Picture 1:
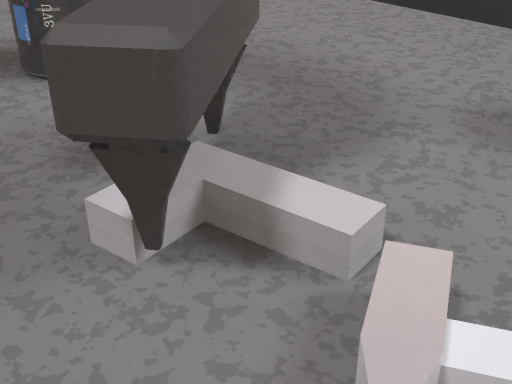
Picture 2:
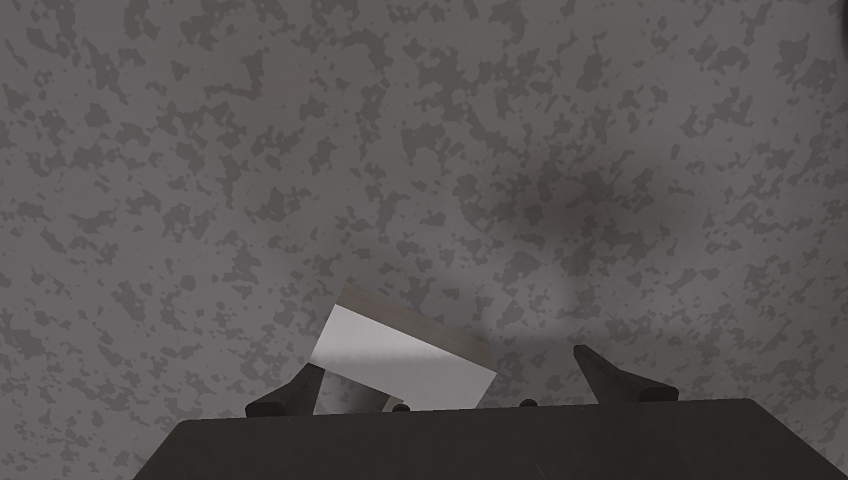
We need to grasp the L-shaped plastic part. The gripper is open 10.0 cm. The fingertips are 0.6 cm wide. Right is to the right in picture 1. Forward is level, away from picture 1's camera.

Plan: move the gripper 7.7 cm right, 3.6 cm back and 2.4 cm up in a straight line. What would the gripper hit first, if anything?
Nothing
